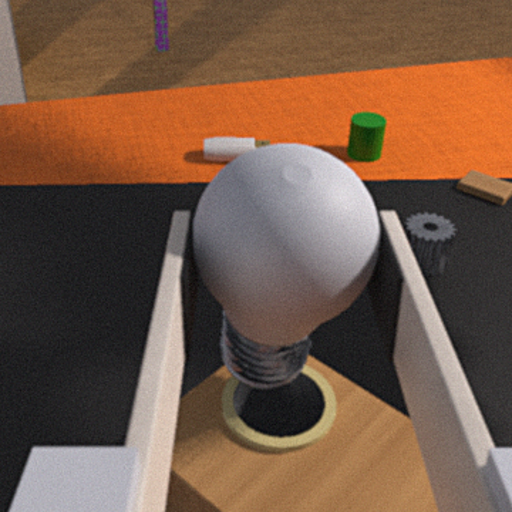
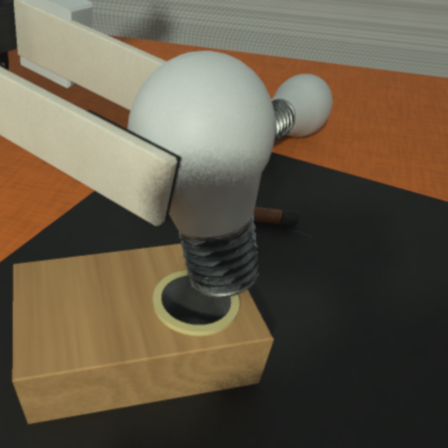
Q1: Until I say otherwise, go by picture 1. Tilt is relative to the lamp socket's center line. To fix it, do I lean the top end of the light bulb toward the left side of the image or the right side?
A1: Left side

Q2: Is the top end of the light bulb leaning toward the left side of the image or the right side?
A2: Right side

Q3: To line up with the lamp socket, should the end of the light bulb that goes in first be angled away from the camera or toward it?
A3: toward

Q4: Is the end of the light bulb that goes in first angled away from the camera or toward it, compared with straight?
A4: away

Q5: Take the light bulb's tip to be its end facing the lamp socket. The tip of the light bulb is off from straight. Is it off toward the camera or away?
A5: away

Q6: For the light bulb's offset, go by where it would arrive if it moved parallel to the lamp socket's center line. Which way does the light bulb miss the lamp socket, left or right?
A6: left

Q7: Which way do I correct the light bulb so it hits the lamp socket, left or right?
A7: right

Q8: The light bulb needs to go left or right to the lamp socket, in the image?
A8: Right

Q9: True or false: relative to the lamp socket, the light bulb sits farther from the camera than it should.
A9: True

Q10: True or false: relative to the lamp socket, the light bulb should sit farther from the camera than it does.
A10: False
